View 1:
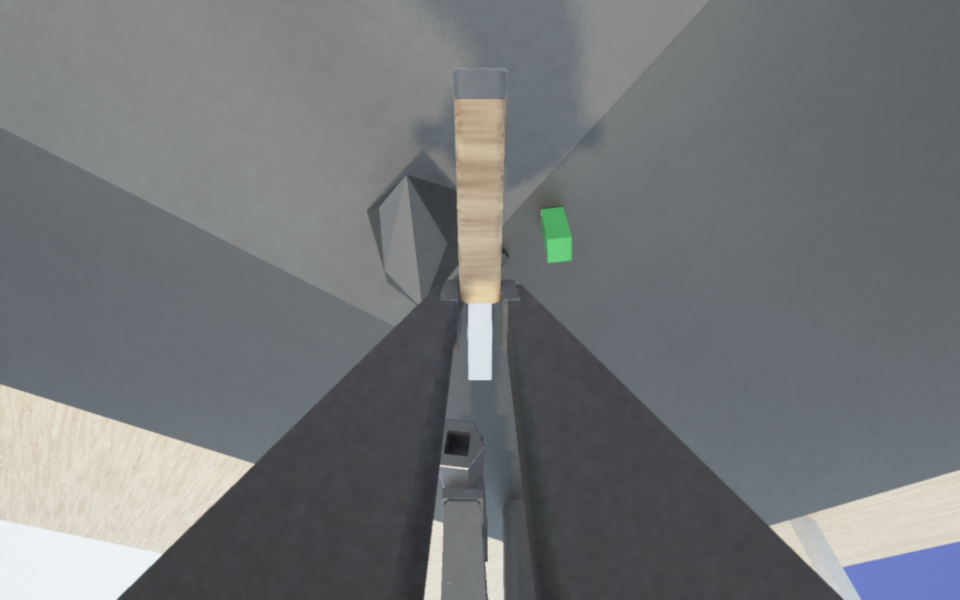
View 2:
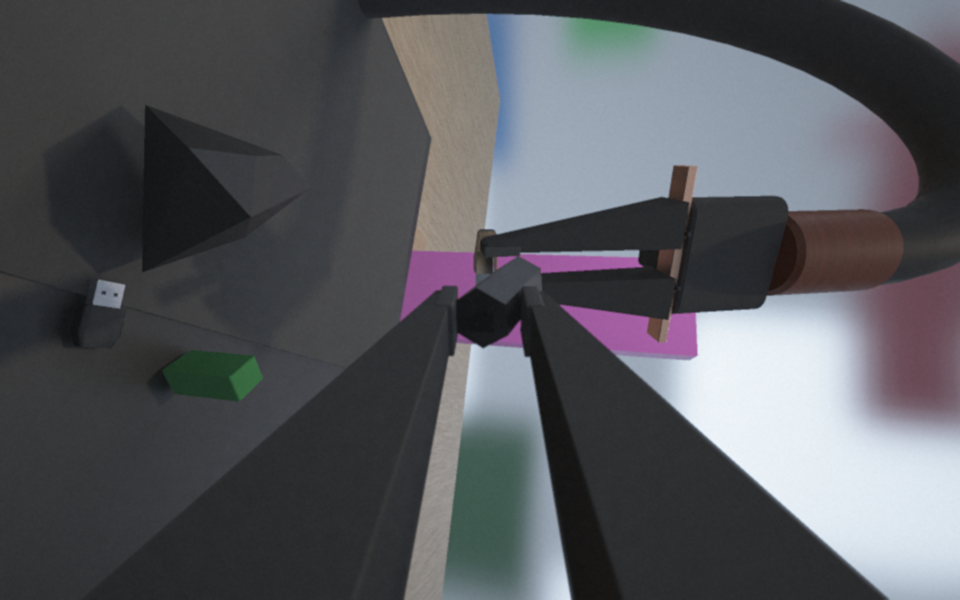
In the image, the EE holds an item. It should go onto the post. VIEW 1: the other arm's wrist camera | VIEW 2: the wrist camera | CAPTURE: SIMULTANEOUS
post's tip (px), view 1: (480, 372)
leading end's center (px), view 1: (457, 443)
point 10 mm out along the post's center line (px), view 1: (480, 390)
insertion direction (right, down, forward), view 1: [0.00, -0.86, -0.51]
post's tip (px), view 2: (484, 282)
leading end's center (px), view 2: (520, 280)
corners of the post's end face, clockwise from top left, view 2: (475, 273), (494, 274), (493, 291), (475, 291)
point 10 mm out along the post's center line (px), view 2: (484, 289)
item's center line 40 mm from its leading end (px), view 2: (489, 309)
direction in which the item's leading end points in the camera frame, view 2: [0.37, -0.31, 0.87]
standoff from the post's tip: 23.7 mm
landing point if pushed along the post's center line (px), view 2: (517, 265)
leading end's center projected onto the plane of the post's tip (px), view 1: (455, 400)
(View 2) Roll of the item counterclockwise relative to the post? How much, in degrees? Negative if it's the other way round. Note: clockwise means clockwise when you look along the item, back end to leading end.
6
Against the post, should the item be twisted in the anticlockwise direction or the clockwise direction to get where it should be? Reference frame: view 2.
clockwise
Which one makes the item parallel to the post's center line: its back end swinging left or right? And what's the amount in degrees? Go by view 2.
right, 20°
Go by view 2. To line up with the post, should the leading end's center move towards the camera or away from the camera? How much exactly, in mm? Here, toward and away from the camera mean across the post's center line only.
away, 7.6 mm
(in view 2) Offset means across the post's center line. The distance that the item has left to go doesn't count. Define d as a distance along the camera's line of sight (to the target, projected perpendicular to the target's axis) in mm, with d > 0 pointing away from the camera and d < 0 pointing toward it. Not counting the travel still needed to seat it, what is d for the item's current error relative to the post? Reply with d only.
-7.6
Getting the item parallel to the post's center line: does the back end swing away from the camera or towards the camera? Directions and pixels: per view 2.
away
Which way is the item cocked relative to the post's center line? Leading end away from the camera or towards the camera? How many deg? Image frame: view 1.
towards, 20°
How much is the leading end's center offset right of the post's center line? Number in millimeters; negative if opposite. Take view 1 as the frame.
-9.8
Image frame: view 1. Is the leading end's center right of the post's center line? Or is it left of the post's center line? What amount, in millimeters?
left, 9.8 mm
